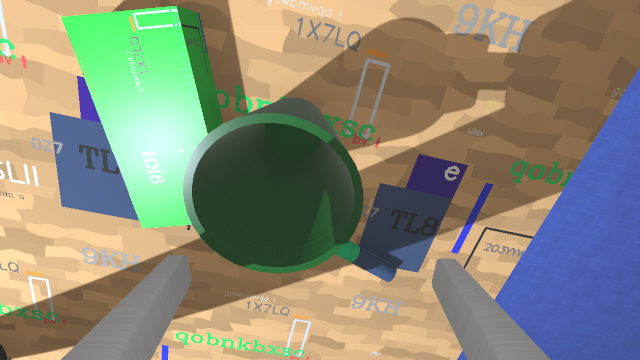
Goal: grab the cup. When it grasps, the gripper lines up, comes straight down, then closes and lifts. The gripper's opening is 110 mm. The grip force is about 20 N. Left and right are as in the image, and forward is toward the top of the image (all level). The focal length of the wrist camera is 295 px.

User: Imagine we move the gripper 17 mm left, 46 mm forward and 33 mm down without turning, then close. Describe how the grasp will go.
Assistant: It's held firmly, and lifts cleanly.
